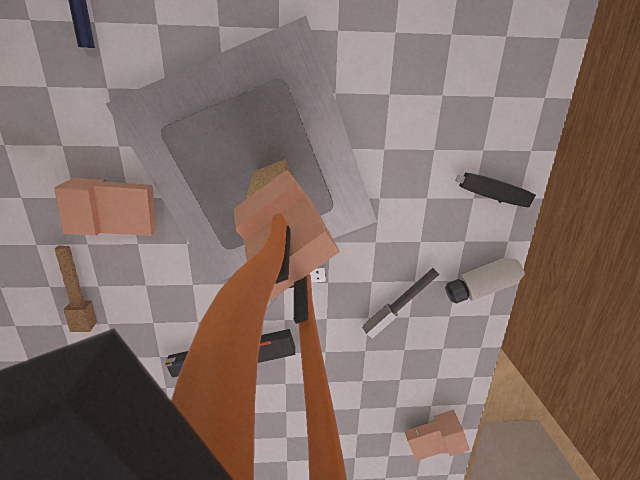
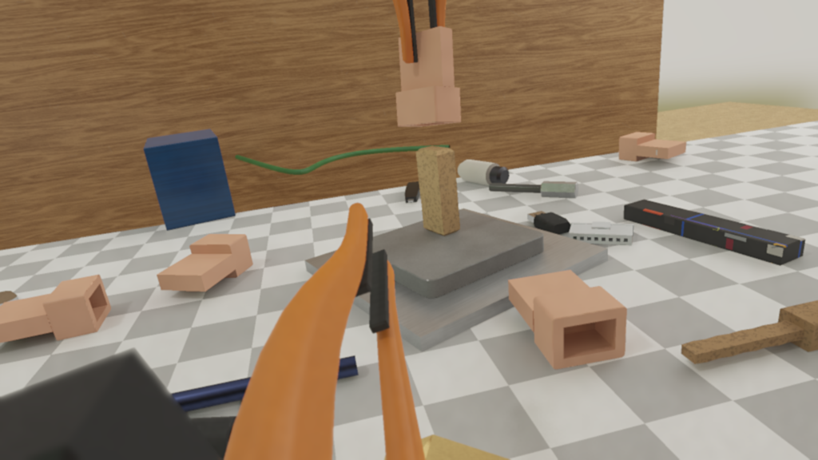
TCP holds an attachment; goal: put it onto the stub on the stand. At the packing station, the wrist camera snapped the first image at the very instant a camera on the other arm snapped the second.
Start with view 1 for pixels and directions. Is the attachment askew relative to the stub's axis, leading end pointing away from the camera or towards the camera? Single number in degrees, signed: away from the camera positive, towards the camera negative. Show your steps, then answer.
Leading end at [275, 207]
50 mm back along its center line: [295, 267]
If it were straight, that would be at [269, 257]
The difference has a component of 7.3 px away from the camera
At about 2.6 px/mm, that's 7.3 / 2.6 = 2.8 mm
Its tail end leans asin(2.8 / 50) = 3° that way, so its leading end points towards the camera
So: -3
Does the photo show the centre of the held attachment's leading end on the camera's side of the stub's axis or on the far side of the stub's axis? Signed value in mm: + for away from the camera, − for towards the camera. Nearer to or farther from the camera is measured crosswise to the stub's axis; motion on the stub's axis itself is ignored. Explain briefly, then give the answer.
View 1: leading end at [275, 207], stub at [270, 200]
View 2: leading end at [429, 124], stub at [434, 148]
Let g be the gap along the axis, d the offset away from view 1's camera, and s the offset to the right in view 1
s ≈ 2.7 mm
In view 1 it looks 2.9 mm out along the axis: 0.32 g + 0.95 d - 0.02 s = 2.9
In view 2 it looks 14.1 mm out along the axis: 0.98 g + 0.02 d + 0.18 s = 14.1
Solving: g = 13.9 mm, d = -1.6 mm
So: -1.6
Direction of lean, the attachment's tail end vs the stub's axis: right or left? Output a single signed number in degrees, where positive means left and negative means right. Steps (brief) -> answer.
Leading end at [275, 207]
50 mm back along its center line: [295, 267]
If it were straight, that would be at [269, 257]
The difference has a component of 27.1 px right
At about 2.94 px/mm, that's 27.1 / 2.94 = 9.2 mm
Its tail end leans asin(9.2 / 50) = 11° that way, so its leading end points left
So: -11
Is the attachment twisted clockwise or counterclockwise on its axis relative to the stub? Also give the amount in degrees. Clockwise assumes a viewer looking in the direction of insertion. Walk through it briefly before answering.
Across its leading end, its midline runs from [248, 227] to [301, 188]
Matched to the stub, that would run from [244, 221] to [305, 194]
So it's rolled about 13° counterclockwise
So: counterclockwise, 13°
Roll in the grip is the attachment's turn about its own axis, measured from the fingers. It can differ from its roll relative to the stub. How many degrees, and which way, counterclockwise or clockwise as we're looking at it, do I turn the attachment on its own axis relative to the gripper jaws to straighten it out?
14 degrees clockwise
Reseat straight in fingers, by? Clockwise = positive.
+14°
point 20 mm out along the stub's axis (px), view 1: [268, 215]
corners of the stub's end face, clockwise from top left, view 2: [420, 148], [432, 145], [449, 148], [436, 151]
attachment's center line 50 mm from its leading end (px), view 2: [424, 34]
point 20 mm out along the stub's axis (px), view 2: [431, 113]
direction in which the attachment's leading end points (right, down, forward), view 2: [0.06, 0.99, 0.15]
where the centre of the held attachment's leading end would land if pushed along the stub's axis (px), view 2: [431, 147]
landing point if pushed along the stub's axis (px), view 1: [276, 198]
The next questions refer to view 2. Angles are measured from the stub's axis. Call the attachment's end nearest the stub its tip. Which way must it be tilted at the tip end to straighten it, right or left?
right
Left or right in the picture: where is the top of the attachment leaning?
Right
